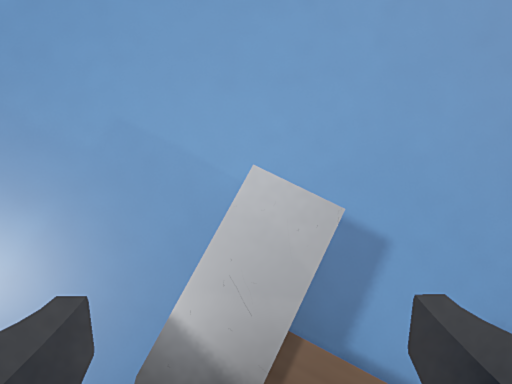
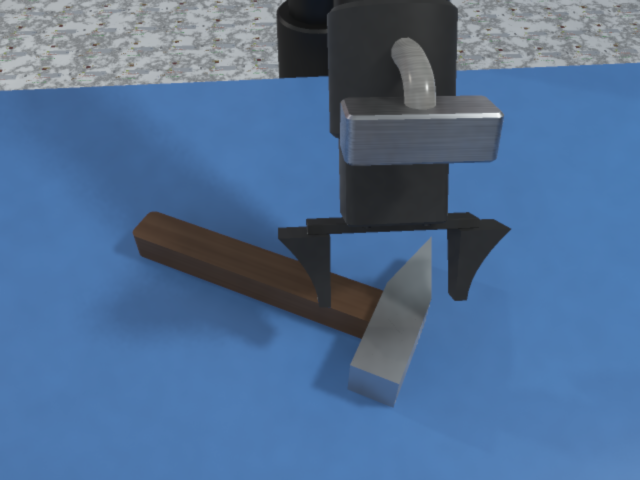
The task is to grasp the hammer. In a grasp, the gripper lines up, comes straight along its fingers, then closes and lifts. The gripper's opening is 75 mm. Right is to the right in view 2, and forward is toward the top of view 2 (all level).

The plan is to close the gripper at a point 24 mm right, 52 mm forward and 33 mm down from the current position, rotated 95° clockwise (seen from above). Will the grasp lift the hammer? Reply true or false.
false
